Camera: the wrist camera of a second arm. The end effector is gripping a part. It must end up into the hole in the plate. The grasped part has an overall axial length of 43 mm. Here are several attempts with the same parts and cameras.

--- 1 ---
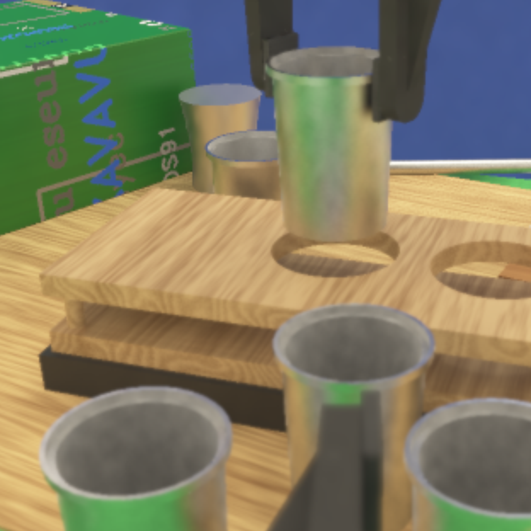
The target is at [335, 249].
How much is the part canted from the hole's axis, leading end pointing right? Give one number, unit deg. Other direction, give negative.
0.0
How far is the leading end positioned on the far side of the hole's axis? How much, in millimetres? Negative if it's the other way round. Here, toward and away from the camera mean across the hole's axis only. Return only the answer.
0.0
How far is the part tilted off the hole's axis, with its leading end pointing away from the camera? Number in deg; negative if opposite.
0.0
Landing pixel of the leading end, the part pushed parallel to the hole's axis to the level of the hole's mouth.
[335, 249]

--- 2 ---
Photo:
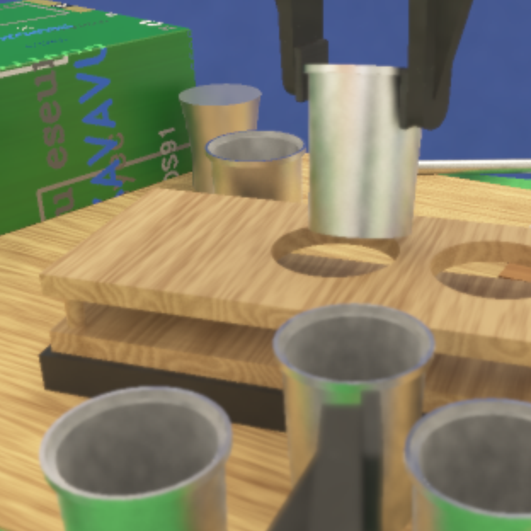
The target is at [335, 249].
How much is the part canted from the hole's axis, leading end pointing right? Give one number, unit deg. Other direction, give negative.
-3.0
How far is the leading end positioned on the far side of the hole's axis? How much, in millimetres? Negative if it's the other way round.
+0.6
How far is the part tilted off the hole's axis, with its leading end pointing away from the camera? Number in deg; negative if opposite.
-15.5
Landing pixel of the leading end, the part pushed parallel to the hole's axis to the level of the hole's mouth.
[359, 248]

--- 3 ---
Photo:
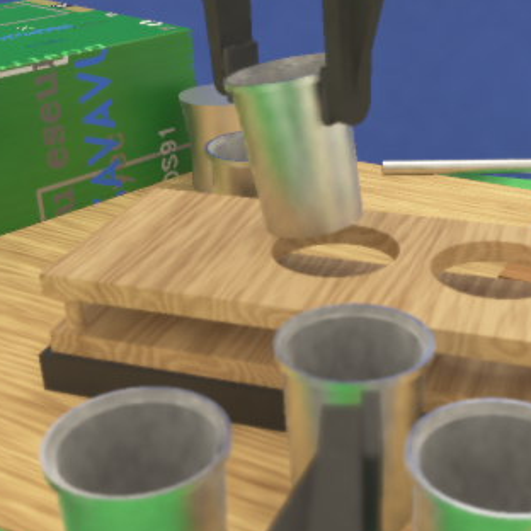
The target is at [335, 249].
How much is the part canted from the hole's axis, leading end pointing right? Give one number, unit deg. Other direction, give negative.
+9.2
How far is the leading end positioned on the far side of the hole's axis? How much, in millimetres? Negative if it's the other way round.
+12.9
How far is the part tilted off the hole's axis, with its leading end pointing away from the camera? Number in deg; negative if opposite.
-2.9
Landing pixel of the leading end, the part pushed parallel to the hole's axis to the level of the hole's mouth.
[314, 231]

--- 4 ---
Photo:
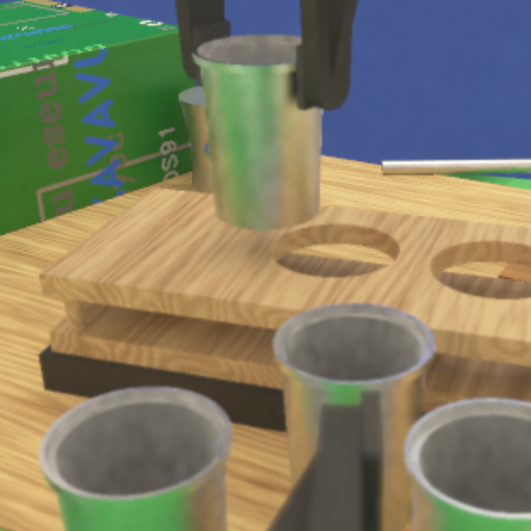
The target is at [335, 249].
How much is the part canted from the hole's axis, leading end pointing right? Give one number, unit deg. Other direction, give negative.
-0.5
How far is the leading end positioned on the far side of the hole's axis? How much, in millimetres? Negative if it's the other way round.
+1.5
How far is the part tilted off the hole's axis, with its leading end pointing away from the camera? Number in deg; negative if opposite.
+0.5
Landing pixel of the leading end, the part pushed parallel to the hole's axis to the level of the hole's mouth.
[269, 248]

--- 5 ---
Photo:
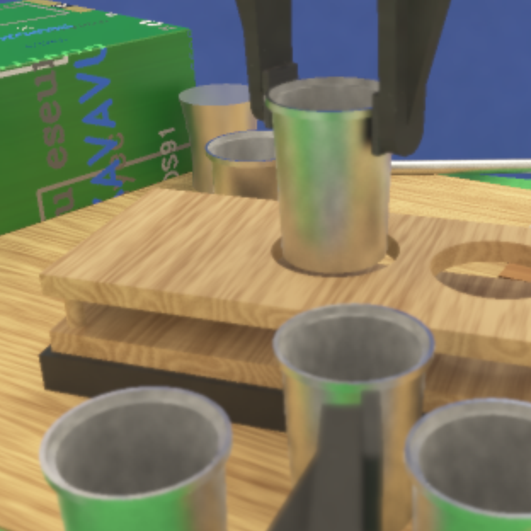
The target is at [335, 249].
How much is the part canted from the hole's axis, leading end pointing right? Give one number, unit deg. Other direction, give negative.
0.0
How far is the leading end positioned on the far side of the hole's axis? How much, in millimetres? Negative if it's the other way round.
-4.0
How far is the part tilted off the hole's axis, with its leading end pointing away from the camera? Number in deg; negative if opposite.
0.0
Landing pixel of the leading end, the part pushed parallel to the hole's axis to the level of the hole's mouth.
[334, 255]

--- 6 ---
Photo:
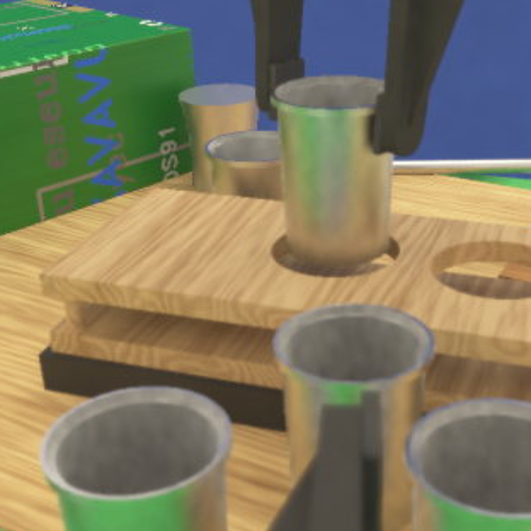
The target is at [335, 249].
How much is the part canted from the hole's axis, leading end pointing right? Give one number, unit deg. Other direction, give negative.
-0.1
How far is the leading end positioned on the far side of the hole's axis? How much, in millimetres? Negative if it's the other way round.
+2.4
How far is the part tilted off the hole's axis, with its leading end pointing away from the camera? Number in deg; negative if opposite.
0.0
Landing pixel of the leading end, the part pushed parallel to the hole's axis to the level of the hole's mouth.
[337, 245]

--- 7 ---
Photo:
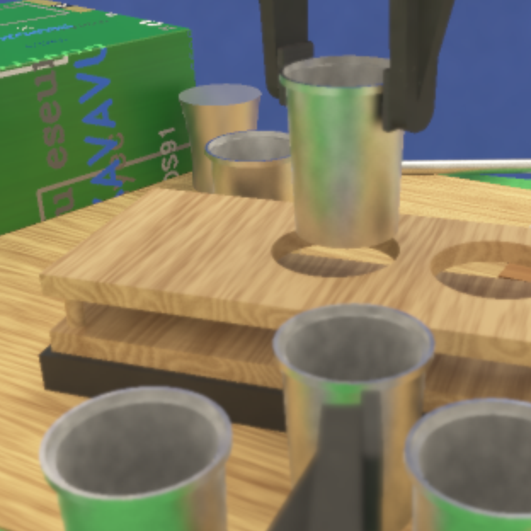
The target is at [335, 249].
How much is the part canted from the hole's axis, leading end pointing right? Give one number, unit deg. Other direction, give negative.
0.0
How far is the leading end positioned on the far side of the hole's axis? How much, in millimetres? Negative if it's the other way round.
+1.8
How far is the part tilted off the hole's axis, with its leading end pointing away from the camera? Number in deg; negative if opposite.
0.0
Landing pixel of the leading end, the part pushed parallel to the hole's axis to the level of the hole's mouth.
[346, 246]

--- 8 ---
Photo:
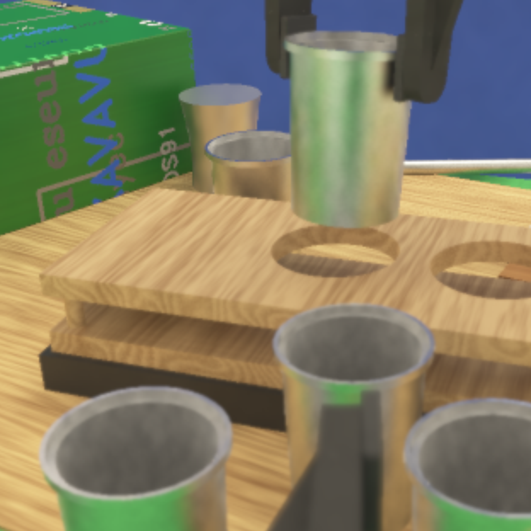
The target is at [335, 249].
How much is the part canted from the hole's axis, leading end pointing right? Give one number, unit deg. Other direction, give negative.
-3.1
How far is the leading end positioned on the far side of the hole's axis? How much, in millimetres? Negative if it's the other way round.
-6.9
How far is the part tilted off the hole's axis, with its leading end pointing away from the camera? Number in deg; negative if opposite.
-3.8
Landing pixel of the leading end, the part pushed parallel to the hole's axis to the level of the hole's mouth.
[345, 259]
